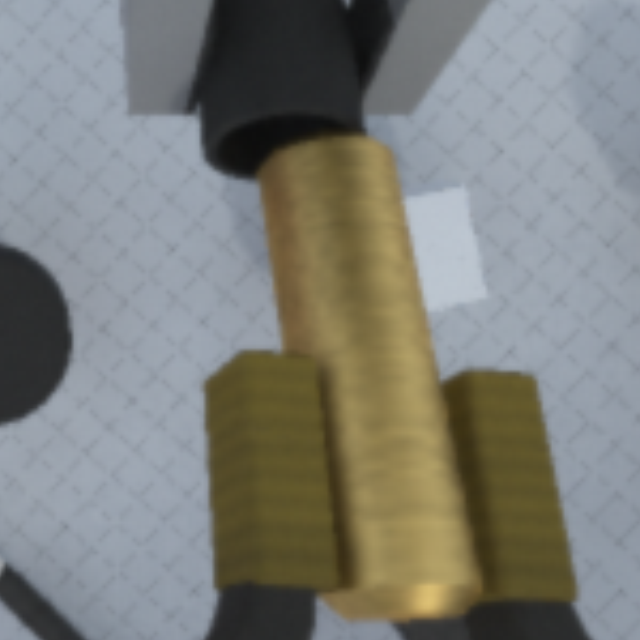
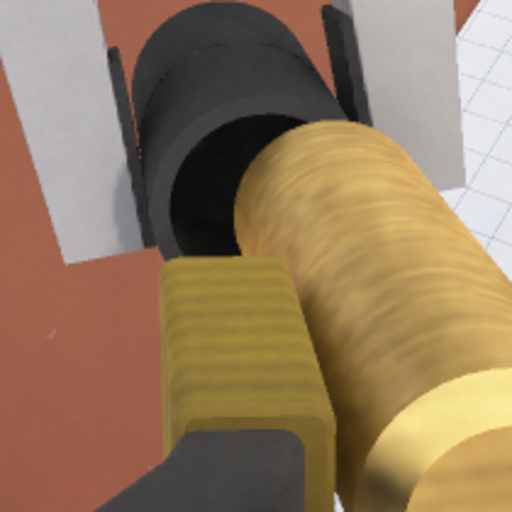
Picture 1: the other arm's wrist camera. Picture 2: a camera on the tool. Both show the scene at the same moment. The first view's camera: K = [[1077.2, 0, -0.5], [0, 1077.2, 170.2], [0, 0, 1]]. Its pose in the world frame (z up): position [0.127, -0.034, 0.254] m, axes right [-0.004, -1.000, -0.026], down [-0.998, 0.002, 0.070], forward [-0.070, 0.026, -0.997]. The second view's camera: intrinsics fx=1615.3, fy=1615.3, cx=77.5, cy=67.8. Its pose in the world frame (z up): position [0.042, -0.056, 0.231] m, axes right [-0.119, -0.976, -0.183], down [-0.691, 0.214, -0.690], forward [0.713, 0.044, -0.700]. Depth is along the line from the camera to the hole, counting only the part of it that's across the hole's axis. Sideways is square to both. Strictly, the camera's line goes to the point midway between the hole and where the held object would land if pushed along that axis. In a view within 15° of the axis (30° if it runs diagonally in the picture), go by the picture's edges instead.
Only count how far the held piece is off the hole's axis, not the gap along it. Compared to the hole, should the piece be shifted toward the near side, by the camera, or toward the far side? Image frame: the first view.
Toward the near side, 2 mm.

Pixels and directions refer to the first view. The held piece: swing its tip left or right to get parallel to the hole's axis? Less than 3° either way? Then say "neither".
neither

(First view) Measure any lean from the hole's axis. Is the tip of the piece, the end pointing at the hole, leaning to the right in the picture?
No

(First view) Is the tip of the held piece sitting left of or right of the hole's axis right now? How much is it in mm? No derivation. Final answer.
right, 4 mm

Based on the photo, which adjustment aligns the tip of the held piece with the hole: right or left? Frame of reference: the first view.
left

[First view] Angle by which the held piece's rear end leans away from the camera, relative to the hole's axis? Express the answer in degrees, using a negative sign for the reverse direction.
0.9

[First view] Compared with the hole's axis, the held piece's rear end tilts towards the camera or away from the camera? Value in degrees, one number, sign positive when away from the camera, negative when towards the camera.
0.9
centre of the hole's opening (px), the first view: (283, 146)
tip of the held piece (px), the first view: (322, 152)
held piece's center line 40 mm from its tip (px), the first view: (386, 523)
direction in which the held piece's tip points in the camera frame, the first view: [-0.02, -0.90, 0.45]
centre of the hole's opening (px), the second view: (265, 206)
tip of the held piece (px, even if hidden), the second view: (324, 204)
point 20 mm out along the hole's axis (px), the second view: (302, 305)
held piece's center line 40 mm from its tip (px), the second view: (466, 446)
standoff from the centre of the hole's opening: 0 mm
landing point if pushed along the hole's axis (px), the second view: (324, 203)
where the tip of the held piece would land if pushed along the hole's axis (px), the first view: (321, 149)

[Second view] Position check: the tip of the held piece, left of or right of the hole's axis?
right

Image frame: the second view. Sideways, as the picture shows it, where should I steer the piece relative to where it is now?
Further left
